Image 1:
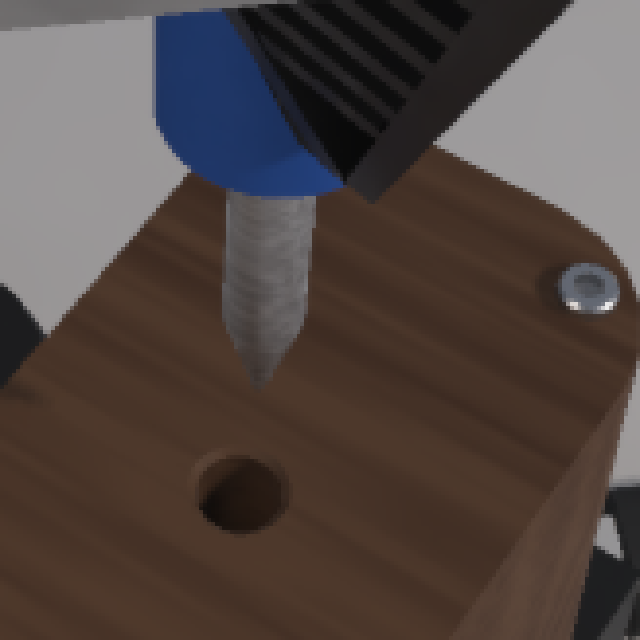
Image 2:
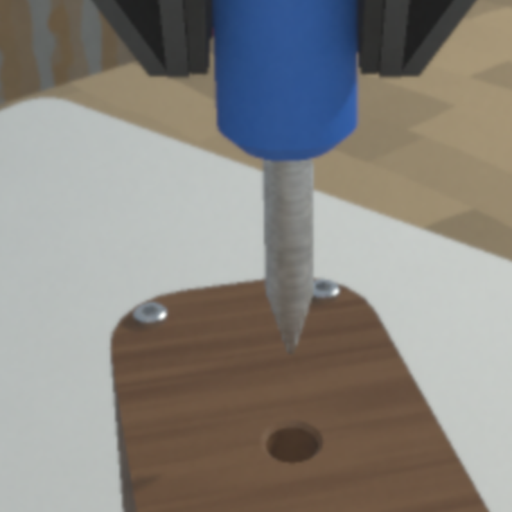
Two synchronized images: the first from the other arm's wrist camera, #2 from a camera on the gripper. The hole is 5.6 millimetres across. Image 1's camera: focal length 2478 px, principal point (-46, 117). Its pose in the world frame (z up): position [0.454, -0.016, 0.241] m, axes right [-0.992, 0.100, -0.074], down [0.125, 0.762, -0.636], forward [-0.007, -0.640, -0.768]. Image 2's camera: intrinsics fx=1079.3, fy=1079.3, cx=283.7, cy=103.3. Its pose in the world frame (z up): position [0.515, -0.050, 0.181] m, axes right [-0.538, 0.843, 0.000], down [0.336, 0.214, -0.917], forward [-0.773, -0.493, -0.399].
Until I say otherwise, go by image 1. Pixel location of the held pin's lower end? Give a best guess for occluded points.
(258, 385)
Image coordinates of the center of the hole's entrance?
(238, 489)
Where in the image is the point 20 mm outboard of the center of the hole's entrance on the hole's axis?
(243, 308)
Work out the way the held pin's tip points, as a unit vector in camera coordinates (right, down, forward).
[0.05, 0.67, 0.74]
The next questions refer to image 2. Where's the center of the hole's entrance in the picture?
(291, 441)
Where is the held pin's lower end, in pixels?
(290, 352)
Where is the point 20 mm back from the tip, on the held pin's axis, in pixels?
(287, 176)
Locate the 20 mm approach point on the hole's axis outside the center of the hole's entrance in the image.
(292, 280)
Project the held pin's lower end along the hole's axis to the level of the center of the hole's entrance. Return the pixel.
(290, 431)
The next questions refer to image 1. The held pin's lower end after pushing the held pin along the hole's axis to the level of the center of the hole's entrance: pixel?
(255, 474)
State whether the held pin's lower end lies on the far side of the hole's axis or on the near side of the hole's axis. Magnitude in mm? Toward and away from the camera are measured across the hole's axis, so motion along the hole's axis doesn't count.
1 mm to the far side
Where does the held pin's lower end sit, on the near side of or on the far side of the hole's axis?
far side
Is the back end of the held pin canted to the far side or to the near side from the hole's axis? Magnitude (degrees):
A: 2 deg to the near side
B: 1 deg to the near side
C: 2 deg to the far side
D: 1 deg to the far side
C
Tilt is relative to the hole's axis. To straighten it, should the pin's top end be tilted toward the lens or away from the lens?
Toward the lens, 2 degrees.
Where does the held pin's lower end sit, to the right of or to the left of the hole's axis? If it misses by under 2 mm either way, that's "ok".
ok
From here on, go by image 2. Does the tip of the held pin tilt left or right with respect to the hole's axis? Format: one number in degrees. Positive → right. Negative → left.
1
